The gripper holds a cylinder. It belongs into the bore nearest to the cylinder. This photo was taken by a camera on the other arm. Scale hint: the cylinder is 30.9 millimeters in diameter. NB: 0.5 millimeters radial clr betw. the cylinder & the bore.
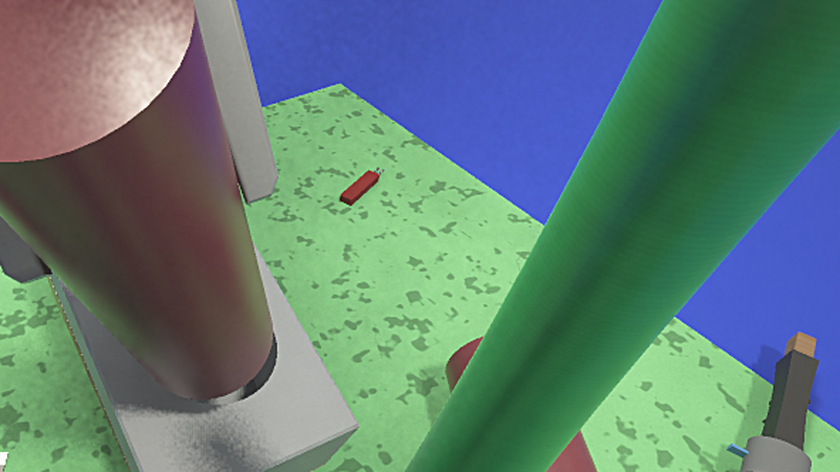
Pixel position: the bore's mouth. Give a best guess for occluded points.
(215, 346)

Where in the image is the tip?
(205, 334)

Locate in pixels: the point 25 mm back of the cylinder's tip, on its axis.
(178, 284)

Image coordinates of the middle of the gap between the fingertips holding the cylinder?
(147, 239)

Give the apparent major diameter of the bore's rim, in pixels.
125 px

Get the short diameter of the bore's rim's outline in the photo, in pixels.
111 px

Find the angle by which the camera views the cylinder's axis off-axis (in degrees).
25°

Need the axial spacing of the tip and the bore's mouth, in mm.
15.1 mm

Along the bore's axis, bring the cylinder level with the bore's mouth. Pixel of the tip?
(201, 362)

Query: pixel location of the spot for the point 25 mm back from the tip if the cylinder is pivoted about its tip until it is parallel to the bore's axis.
(214, 273)

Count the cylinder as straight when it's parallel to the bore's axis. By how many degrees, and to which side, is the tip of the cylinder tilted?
15° to the right

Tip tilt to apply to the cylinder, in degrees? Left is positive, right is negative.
+15°

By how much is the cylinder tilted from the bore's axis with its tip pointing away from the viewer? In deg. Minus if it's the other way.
8

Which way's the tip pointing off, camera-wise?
Away from the camera.

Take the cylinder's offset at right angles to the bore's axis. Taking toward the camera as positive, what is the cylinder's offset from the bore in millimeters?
5.2 mm

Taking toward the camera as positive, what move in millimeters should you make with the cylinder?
-5.2 mm

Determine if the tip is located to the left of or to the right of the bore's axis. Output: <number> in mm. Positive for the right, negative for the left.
-2.8
